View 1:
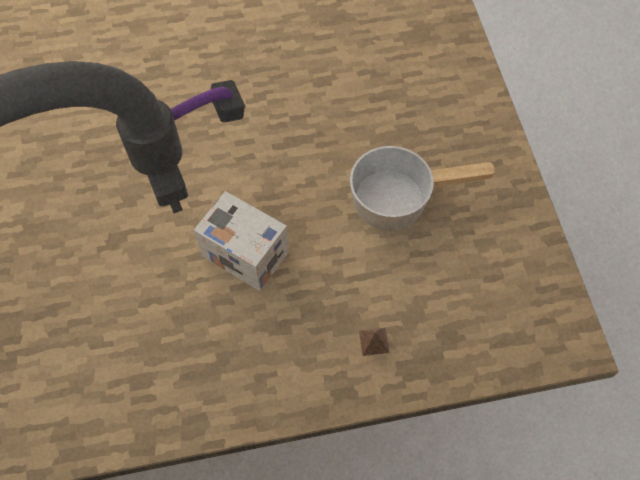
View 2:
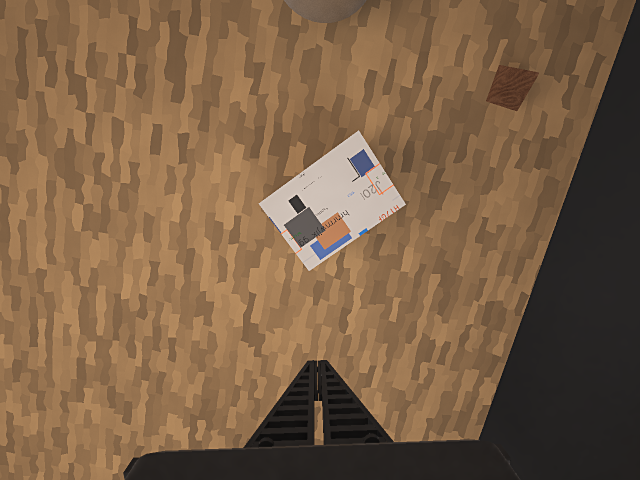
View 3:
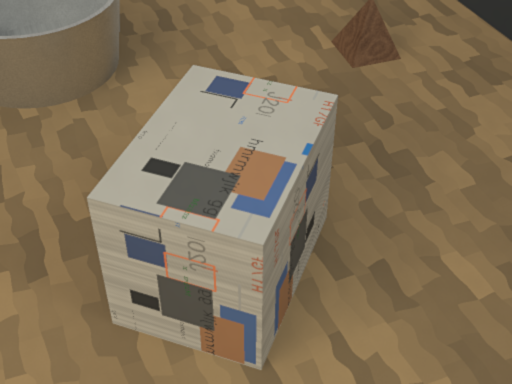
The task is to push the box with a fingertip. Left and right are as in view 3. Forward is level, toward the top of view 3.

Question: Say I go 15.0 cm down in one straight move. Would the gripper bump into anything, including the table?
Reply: No
